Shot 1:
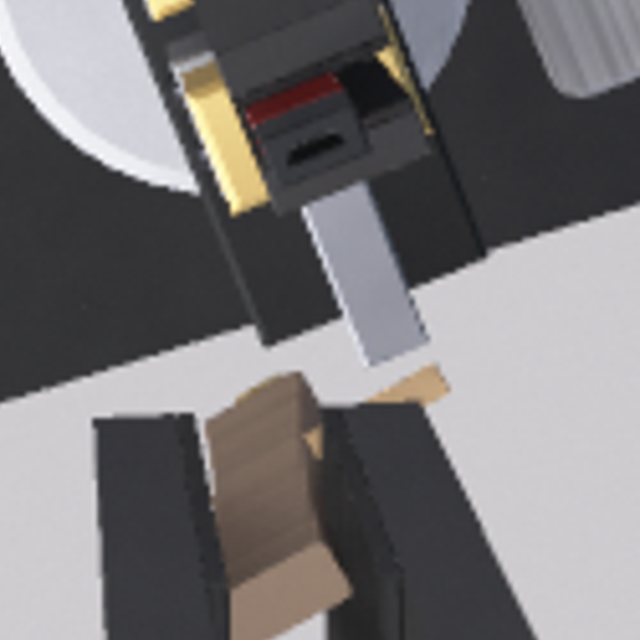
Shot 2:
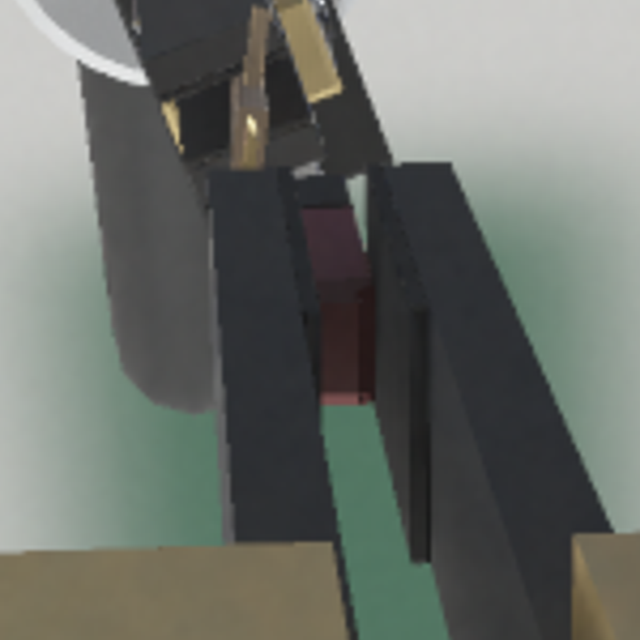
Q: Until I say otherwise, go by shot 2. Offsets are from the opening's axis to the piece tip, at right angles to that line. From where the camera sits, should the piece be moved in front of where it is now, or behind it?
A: in front
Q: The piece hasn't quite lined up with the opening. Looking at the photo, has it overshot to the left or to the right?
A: It has overshot to the left.
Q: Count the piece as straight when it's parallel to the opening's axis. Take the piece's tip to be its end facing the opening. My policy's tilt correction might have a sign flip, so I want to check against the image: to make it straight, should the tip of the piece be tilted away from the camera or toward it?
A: The tip should be tilted away from the camera.
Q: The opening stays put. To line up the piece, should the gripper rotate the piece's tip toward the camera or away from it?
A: Rotate the tip 2.7° away from the camera.
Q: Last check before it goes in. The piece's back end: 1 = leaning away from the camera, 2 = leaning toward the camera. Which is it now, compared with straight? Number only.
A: 1
